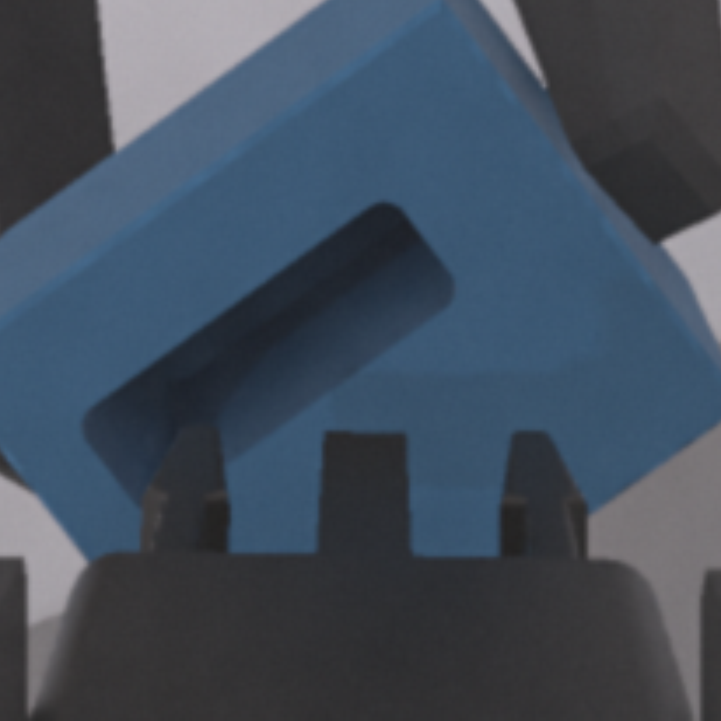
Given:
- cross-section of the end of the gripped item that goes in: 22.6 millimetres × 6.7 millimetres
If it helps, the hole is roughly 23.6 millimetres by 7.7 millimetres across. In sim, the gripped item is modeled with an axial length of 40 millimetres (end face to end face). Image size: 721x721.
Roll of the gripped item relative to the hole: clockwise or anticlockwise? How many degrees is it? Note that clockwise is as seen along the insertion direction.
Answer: 37° clockwise
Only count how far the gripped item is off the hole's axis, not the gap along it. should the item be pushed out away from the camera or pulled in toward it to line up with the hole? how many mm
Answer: pulled in toward the camera, 3 mm
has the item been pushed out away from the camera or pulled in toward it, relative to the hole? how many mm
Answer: pushed out away from the camera, 3 mm
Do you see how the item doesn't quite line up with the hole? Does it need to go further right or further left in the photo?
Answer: It needs to go further left.
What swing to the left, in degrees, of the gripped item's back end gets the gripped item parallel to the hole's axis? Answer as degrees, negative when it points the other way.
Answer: -1
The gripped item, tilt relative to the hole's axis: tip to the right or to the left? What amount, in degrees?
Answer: 1° right
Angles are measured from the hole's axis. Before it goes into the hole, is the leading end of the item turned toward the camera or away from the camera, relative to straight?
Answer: away
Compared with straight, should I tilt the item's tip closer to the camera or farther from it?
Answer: Closer to the camera.
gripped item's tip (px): [364, 489]
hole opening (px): [268, 357]
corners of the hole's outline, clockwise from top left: [70, 421], [389, 191], [466, 293], [148, 522]
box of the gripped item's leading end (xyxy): [178, 425, 551, 554]
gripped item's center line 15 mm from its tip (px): [363, 606]
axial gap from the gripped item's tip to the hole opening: 11 mm
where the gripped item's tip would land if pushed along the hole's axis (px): [361, 405]
